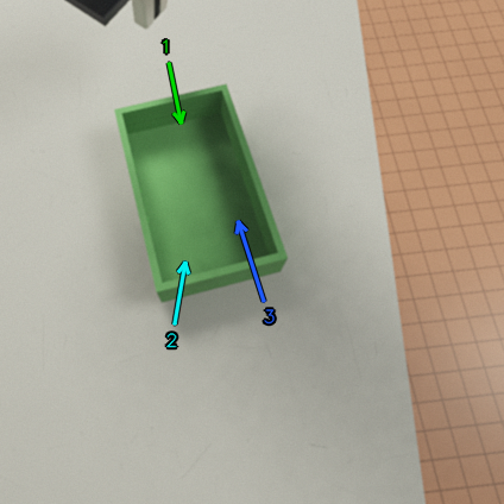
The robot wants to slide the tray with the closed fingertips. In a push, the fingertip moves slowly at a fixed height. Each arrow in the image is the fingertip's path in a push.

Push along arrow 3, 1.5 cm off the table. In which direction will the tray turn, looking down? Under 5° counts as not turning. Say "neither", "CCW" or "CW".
CCW
